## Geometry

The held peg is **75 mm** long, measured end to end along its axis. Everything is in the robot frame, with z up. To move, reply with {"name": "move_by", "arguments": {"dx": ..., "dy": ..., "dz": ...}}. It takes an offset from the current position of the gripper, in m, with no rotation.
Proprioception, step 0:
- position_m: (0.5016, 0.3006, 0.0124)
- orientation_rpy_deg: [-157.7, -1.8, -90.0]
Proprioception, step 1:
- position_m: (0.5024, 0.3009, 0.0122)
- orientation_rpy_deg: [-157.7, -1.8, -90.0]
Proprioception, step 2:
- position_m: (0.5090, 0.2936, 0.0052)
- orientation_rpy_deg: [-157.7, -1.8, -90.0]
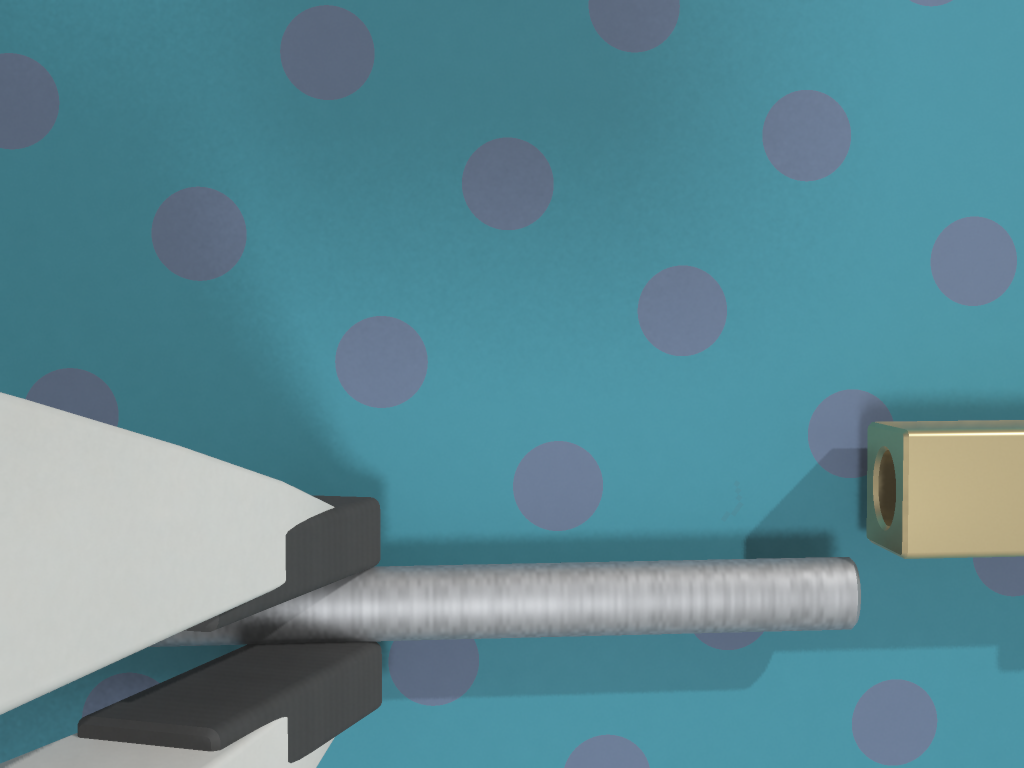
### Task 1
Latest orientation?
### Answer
[-157.7, -1.8, -90.0]
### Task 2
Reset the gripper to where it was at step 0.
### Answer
{"name": "move_by", "arguments": {"dx": -0.0074, "dy": 0.0070, "dz": 0.0072}}
